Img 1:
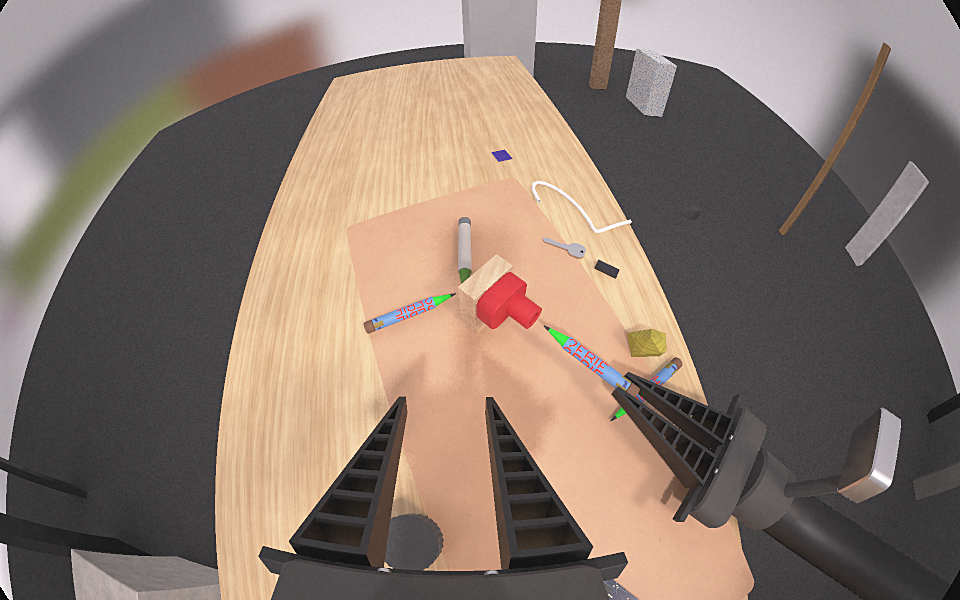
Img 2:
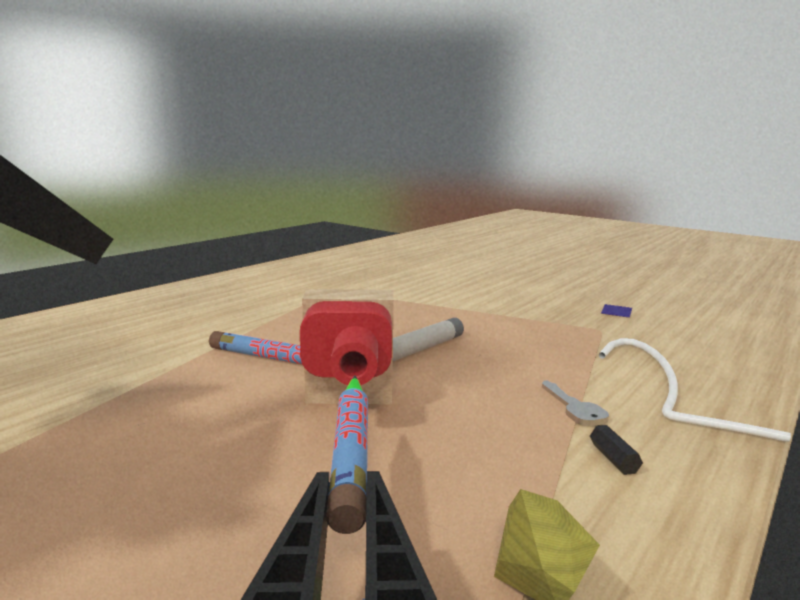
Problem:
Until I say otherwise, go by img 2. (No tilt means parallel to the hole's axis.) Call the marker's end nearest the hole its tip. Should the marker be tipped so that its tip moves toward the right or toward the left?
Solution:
Its tip should move toward the right.

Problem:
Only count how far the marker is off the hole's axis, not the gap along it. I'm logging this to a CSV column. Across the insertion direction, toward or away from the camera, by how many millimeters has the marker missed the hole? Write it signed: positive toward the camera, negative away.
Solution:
-1.4

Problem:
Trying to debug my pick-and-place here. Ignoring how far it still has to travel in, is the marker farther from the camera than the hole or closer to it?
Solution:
Farther

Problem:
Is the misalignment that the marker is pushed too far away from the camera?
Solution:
Yes

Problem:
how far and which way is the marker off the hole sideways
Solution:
1.4 mm right
